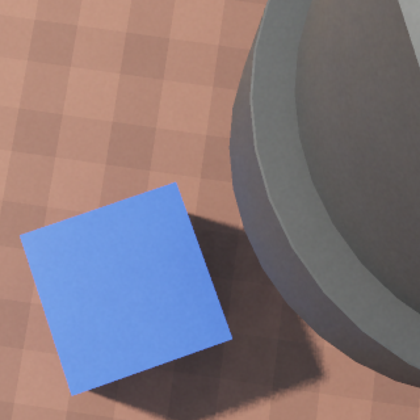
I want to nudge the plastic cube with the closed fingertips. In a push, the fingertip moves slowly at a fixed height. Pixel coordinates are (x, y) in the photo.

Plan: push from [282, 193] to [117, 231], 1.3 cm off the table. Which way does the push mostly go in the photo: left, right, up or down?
left

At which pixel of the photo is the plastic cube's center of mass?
[126, 292]

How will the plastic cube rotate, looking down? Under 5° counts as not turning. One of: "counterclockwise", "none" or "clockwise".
counterclockwise
